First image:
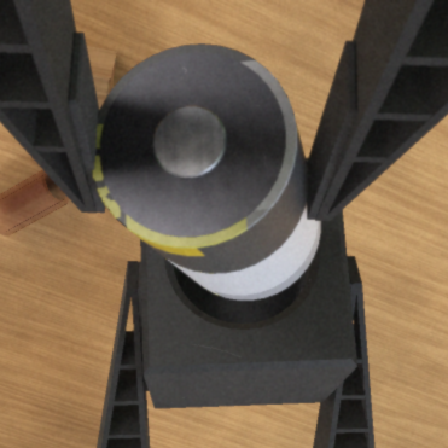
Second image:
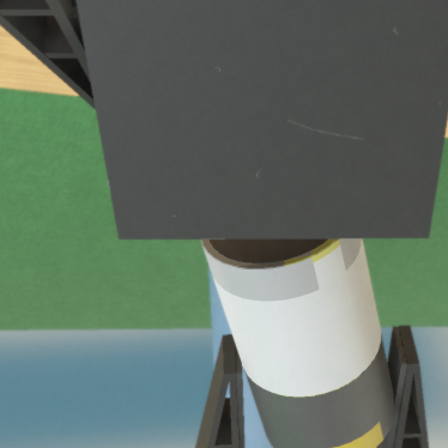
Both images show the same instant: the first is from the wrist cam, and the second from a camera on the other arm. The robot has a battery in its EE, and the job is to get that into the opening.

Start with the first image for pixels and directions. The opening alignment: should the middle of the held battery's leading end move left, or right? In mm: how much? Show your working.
Tip at (246, 228), opening at (241, 254)
Gap along the axis ≈ 19.8 mm
Pushed straight in, it lands at (242, 255)
Its miss has a component of 0.5 px right
Scale that way ≈ 4.04 px/mm
Offset = 0.5 / 4.04 = 0.1 mm
Answer: 0.1 mm left
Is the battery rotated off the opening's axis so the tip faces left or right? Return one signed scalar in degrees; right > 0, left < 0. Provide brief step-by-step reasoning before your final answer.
Tip at (246, 228)
50 mm back along its center line: (204, 163)
If it were straight, that would be at (264, 124)
The difference has a component of 52.7 px left
At about 5.96 px/mm, that's 52.7 / 5.96 = 8.8 mm
Its back end leans asin(8.8 / 50) = 10° that way, so its tip points right
Answer: +10
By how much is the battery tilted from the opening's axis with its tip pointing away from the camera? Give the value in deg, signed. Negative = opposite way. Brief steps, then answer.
Tip at (246, 228)
50 mm back along its center line: (204, 163)
If it were straight, that would be at (264, 124)
The difference has a component of 44.5 px closer to the camera
At about 5.44 px/mm, that's 44.5 / 5.44 = 8.2 mm
Its back end leans asin(8.2 / 50) = 9° that way, so its tip points farther from the camera
Answer: +9
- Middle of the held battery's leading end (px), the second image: (276, 216)
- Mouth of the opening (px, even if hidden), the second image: (276, 139)
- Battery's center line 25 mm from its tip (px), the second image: (300, 304)
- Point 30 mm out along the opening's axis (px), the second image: (276, 249)
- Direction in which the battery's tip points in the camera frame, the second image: [-0.22, -0.82, -0.53]
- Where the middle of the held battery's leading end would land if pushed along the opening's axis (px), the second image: (275, 141)
